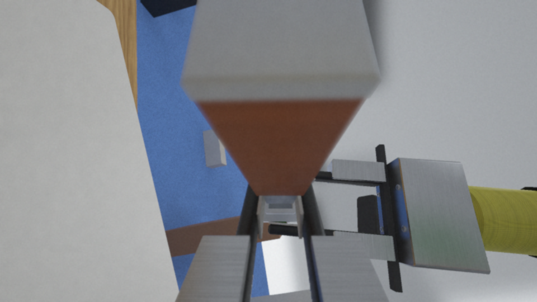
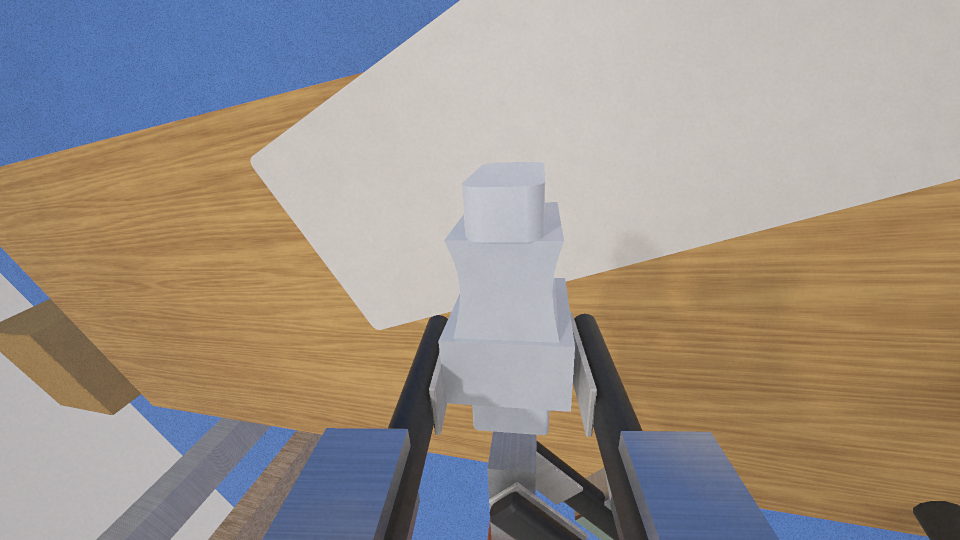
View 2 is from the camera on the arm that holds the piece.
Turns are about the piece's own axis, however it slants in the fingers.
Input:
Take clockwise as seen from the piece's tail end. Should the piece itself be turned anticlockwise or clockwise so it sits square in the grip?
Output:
Anticlockwise
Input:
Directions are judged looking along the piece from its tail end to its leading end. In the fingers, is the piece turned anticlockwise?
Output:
No
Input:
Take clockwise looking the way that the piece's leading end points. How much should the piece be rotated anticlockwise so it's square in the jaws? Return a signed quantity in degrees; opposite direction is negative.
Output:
5
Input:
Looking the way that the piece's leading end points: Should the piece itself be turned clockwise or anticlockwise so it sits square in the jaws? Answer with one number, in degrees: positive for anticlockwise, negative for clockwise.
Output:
5
